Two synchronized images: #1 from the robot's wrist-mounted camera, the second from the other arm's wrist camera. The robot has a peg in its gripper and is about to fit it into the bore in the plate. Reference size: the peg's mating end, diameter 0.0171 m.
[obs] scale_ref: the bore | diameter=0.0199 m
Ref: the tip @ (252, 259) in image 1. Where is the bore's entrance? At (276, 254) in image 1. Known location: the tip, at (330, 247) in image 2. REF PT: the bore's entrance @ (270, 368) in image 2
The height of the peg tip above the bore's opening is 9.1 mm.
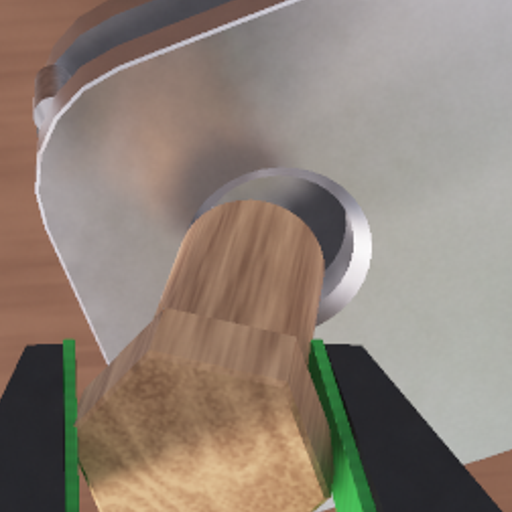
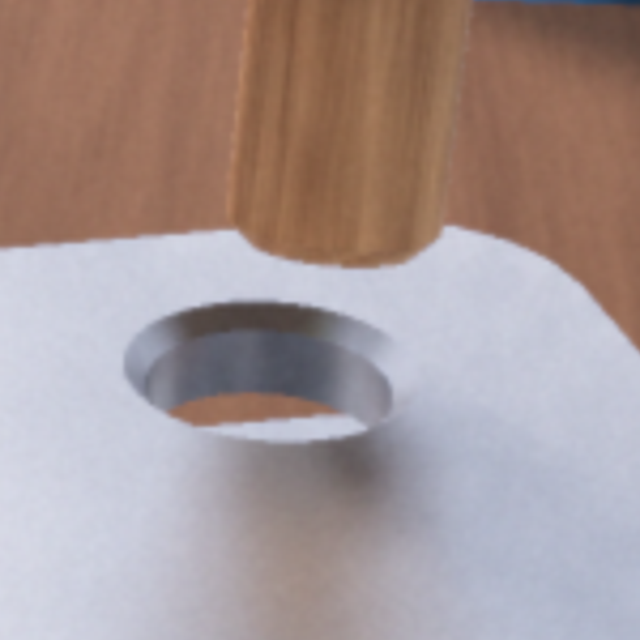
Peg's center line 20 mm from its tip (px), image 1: (231, 336)
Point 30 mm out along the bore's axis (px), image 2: (299, 19)
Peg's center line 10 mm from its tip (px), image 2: (344, 124)
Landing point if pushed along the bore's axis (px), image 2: (320, 348)
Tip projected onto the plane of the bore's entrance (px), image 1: (244, 227)
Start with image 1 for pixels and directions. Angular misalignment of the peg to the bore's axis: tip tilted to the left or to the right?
Right
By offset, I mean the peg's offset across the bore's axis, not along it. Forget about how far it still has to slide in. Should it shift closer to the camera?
No
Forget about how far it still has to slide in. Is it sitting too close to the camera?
Yes
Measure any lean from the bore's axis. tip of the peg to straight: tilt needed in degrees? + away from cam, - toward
-4.7°
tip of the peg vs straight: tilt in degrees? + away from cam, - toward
+4.7°
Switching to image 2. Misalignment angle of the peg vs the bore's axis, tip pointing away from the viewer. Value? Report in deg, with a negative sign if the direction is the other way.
-12.9
